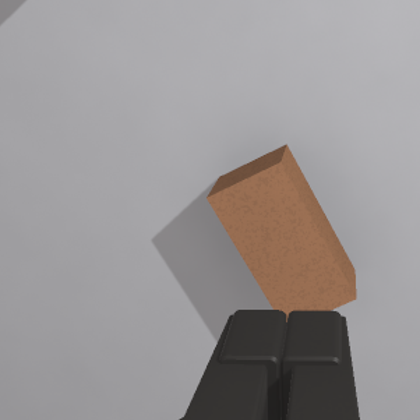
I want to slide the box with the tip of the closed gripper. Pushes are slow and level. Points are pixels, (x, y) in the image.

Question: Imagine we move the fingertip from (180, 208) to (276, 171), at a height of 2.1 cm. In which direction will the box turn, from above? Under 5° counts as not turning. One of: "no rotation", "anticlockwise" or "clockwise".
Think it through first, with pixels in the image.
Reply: In the image, it goes mostly right.
The center of mass is at (286, 236). Projected to the push's height, it's at (285, 240).
The push's line passes above the center of mass.
Pushing right, above the center of mass, turns it clockwise.
Answer: clockwise
